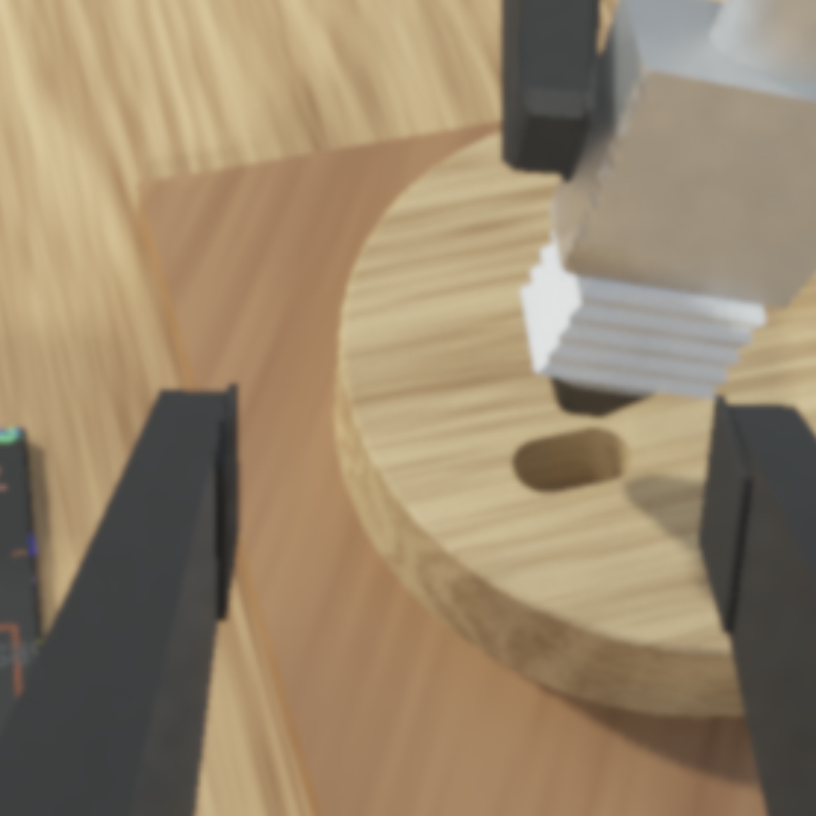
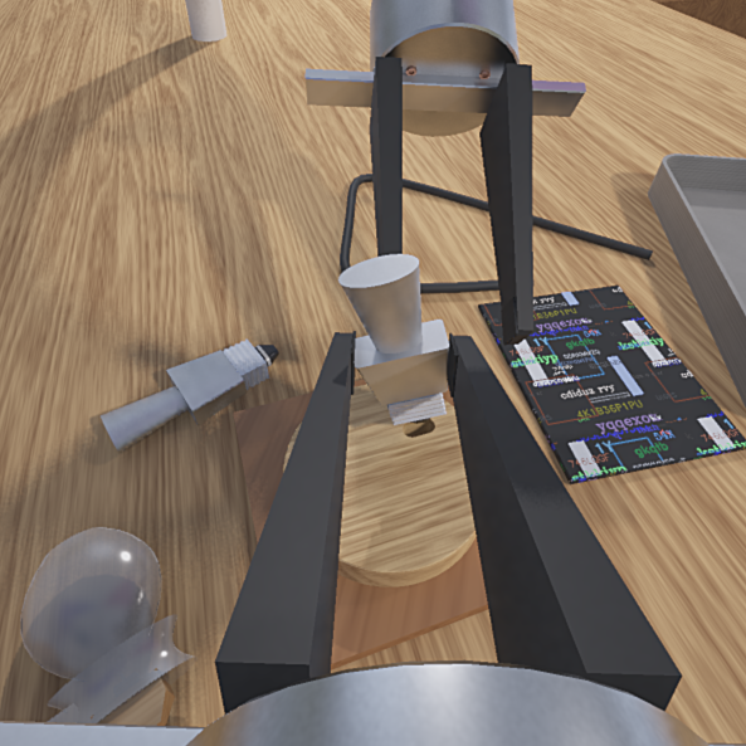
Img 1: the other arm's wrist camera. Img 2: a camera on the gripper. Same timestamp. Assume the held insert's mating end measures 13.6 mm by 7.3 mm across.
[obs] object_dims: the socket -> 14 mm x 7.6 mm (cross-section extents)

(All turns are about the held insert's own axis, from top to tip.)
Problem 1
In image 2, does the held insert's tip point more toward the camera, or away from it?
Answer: away
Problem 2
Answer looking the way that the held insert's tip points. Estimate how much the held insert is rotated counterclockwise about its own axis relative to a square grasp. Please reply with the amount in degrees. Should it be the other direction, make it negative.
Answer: 8
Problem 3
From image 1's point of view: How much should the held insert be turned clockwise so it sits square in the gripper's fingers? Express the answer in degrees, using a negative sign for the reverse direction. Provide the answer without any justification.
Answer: 8
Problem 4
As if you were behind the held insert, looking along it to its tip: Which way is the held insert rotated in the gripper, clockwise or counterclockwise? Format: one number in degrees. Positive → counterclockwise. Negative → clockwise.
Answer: 8
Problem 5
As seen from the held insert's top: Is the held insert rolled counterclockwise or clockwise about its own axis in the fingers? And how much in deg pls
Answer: 8 degrees counterclockwise
